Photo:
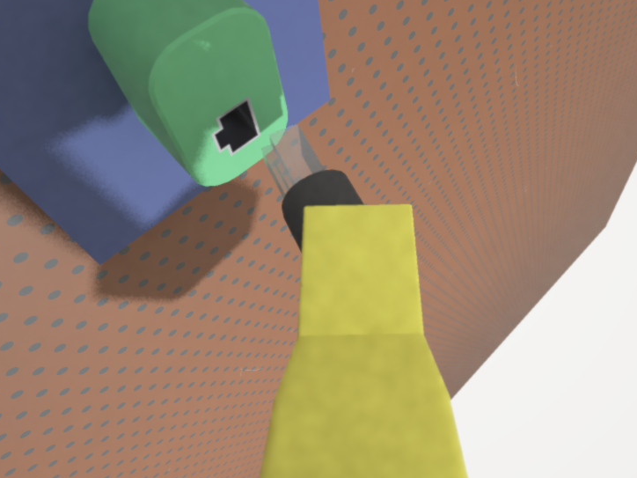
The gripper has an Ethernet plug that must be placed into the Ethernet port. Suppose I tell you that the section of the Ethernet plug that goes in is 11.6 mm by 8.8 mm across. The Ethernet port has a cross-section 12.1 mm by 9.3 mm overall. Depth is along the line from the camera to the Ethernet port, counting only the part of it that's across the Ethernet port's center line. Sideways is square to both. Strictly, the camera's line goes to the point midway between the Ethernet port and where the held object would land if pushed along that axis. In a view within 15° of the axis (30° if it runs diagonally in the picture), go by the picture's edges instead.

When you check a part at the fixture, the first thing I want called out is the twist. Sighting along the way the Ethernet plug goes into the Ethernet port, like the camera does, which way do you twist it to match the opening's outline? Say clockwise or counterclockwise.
counterclockwise
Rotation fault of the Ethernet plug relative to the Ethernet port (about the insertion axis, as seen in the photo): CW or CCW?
CW
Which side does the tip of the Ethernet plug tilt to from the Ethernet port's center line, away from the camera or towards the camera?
Away
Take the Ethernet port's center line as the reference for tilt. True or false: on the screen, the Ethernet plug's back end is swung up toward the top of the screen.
False
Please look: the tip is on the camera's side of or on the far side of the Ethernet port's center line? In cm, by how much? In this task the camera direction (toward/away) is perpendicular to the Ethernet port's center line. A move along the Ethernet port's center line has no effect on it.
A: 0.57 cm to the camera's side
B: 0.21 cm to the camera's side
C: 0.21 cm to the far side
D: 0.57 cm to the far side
D
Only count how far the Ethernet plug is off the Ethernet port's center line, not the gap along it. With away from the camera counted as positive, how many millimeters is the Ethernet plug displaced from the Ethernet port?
5.7 mm
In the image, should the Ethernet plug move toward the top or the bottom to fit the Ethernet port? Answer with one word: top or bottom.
bottom
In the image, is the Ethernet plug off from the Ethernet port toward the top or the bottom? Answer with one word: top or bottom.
top
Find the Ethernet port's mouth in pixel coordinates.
(239, 127)
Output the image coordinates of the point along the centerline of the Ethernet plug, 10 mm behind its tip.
(304, 178)
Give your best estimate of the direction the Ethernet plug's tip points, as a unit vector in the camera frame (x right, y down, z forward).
[-0.46, -0.74, 0.49]
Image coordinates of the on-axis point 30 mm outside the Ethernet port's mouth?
(331, 215)
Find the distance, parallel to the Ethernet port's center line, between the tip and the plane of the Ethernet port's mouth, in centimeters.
0.79 cm
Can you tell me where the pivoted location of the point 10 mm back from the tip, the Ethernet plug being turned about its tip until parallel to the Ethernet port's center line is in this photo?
(315, 172)
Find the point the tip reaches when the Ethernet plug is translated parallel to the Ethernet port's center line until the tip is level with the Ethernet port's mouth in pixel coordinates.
(263, 124)
